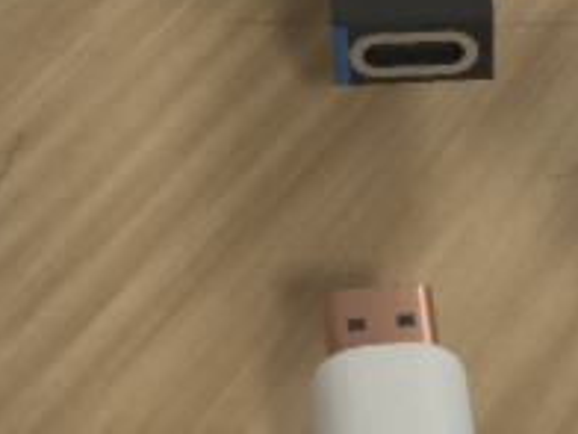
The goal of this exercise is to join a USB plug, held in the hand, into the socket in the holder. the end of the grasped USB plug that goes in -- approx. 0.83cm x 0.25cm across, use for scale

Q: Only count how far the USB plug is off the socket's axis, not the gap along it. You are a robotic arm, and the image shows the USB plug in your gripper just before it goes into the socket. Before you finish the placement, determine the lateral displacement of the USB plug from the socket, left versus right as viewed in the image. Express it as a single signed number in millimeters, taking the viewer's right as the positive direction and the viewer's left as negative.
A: -3.7 mm
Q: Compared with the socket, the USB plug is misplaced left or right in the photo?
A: Left
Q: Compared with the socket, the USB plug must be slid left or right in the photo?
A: Right
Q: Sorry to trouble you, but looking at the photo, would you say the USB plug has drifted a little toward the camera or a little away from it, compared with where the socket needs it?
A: away
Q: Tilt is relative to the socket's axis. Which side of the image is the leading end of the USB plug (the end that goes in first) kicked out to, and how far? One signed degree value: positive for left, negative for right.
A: 4°
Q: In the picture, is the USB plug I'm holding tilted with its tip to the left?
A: Yes
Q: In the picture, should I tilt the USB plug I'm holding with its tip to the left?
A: No
